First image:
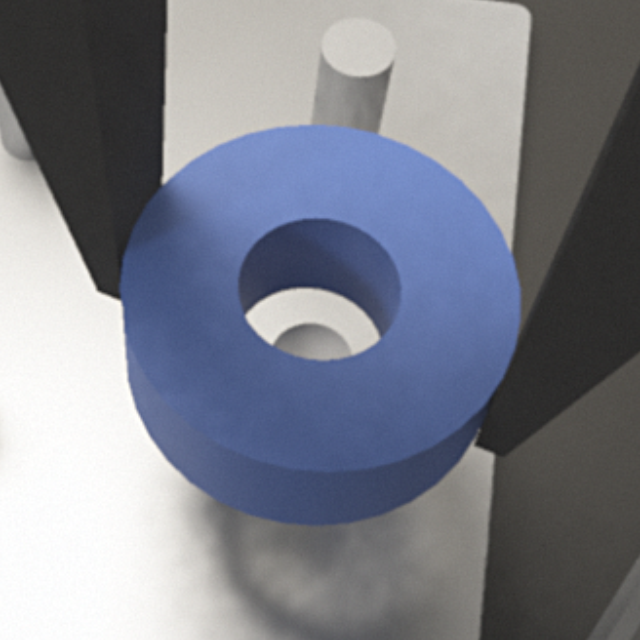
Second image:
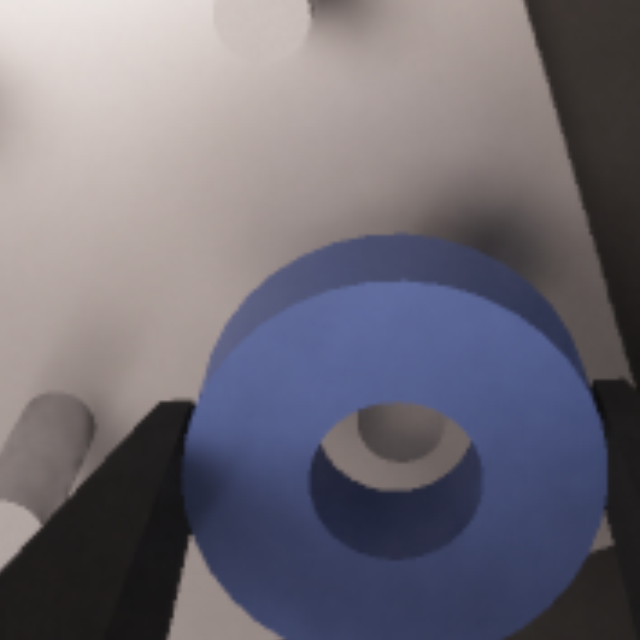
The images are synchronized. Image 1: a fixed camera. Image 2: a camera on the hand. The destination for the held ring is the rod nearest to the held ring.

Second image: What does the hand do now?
It's lined up and straight, so push it straight on.
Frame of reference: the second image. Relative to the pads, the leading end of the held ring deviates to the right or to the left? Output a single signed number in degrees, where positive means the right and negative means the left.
0
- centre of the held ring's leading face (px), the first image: (308, 353)
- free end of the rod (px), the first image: (311, 359)
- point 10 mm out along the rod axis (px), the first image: (317, 327)
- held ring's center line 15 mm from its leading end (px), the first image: (316, 303)
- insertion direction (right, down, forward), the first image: [0.01, 0.46, 0.89]
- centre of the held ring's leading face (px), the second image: (395, 418)
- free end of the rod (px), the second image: (401, 422)
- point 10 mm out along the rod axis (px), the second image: (402, 453)
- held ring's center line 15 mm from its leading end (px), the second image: (396, 466)
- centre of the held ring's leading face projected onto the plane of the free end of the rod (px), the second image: (395, 418)
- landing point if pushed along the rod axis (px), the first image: (307, 354)
